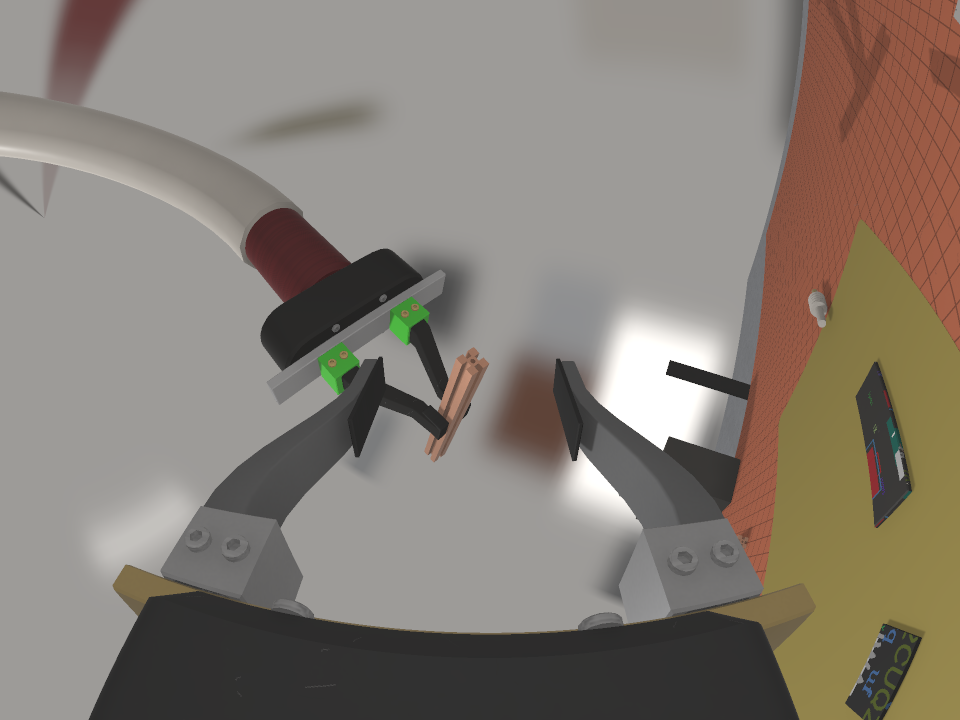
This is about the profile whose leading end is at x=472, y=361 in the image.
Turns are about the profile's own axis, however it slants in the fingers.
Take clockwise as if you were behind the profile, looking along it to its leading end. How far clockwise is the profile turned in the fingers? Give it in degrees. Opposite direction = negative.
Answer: -4
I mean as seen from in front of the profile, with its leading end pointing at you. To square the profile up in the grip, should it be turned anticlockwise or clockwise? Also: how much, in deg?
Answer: Anticlockwise, 4°
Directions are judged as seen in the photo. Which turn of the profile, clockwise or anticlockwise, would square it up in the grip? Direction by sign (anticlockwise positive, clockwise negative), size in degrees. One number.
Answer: 4
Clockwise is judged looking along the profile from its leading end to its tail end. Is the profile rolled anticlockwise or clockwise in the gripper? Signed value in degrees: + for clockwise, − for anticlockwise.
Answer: 4
